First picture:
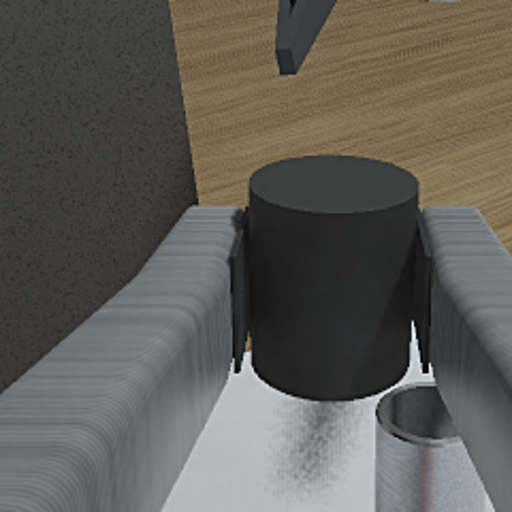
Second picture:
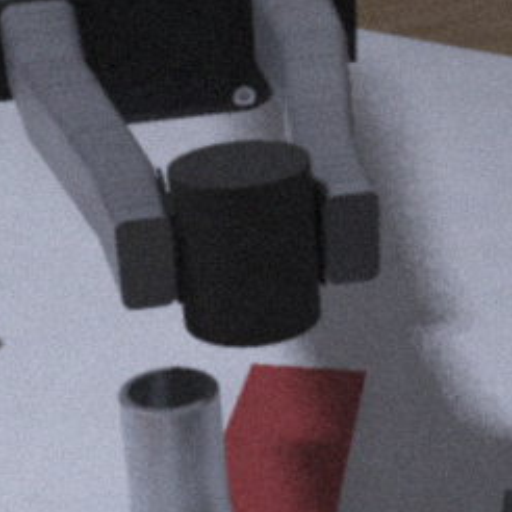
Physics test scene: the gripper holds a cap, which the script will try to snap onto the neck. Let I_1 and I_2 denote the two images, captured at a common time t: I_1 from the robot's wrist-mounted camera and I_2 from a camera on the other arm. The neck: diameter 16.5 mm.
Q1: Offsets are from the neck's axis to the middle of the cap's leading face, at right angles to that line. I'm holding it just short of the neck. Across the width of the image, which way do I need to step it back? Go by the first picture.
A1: To the right.
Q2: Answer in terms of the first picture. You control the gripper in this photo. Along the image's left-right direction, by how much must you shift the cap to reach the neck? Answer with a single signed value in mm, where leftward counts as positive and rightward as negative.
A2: -14.6 mm
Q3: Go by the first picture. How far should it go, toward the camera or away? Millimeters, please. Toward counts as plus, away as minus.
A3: -2.8 mm
